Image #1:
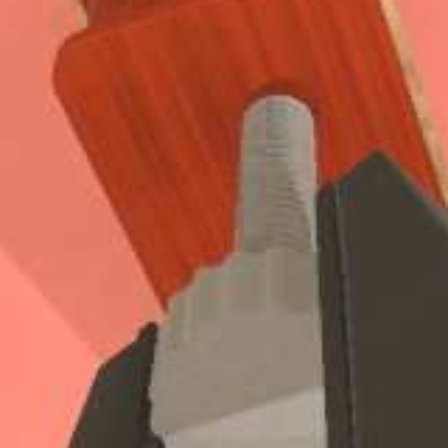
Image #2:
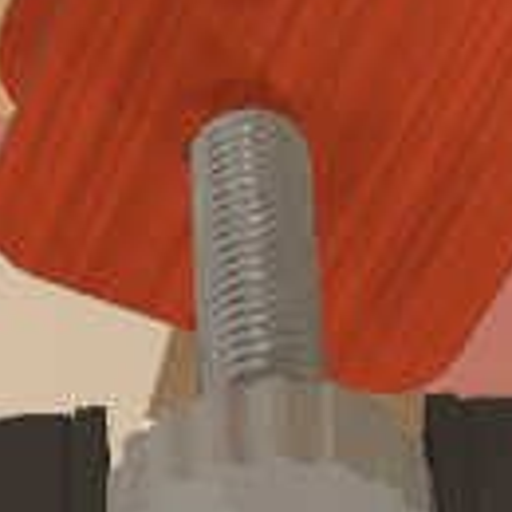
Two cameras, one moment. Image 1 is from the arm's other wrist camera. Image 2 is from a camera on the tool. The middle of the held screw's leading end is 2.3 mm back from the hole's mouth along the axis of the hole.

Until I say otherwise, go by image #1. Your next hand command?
Tilt the held screw's rear end 4.6° to the right and 6.8° away from the viewer, pivoting on its leading end. Move the held screw 0.8 mm to the right. Then slide it straight in.
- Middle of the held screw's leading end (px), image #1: [278, 125]
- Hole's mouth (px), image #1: [283, 109]
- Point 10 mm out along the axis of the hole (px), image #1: [292, 173]
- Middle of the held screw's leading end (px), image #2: [249, 153]
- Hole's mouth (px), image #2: [237, 131]
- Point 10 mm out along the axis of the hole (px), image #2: [242, 213]
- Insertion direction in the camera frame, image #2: [-0.03, -0.70, 0.72]
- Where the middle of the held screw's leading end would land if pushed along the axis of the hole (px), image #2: [248, 136]
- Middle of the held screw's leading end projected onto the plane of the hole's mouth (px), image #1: [276, 111]
